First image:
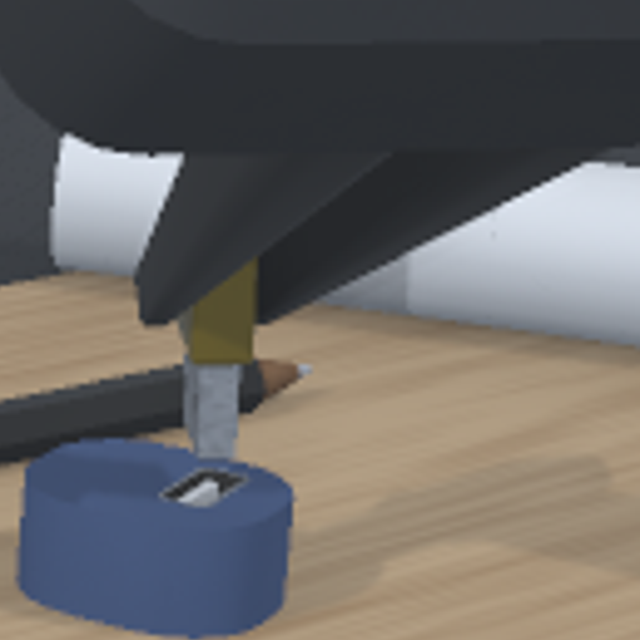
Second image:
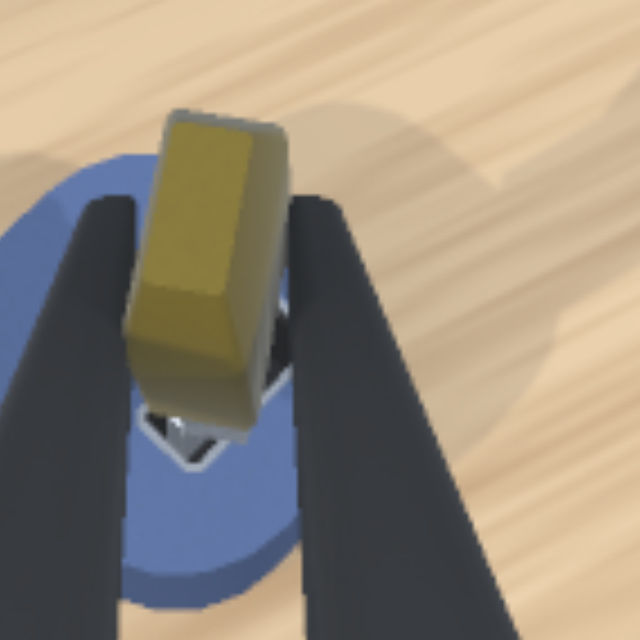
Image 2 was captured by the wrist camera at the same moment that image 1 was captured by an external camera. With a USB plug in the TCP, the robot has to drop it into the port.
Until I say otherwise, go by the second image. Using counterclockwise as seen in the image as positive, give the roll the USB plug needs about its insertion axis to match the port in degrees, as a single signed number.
-32
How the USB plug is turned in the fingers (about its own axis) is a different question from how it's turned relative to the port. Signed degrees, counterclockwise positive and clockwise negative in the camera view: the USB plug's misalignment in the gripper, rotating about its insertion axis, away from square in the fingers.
-11°
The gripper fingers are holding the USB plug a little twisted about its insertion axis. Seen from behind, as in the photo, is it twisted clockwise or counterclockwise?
Clockwise
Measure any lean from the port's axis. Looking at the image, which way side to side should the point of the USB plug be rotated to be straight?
Left
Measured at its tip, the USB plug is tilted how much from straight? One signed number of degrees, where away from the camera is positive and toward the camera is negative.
+5°
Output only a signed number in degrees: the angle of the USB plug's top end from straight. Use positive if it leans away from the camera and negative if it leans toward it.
-5
